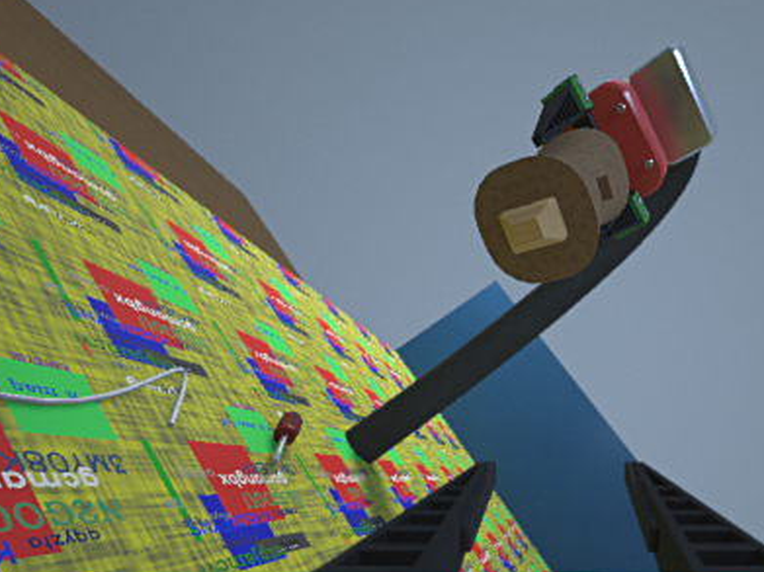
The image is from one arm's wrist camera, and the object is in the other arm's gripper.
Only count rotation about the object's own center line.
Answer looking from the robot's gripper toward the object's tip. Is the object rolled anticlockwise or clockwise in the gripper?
Anticlockwise
